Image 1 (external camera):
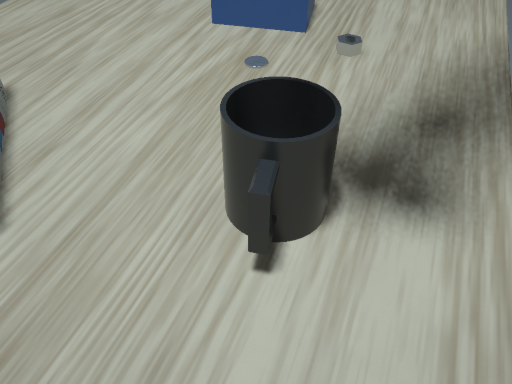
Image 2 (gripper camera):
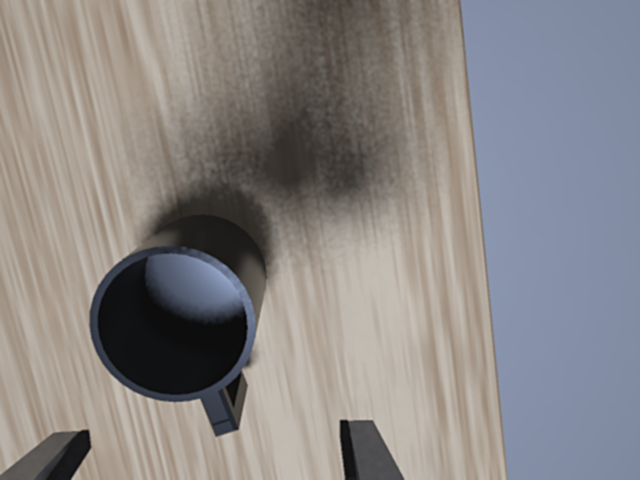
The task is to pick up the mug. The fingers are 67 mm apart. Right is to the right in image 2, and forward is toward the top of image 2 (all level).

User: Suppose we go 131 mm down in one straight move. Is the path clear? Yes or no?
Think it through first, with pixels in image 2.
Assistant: Path of the gripper's tip: [215, 433] to [254, 291]
Height above the table: 180 mm to 49 mm
Nothing is in the way.
Answer: Yes
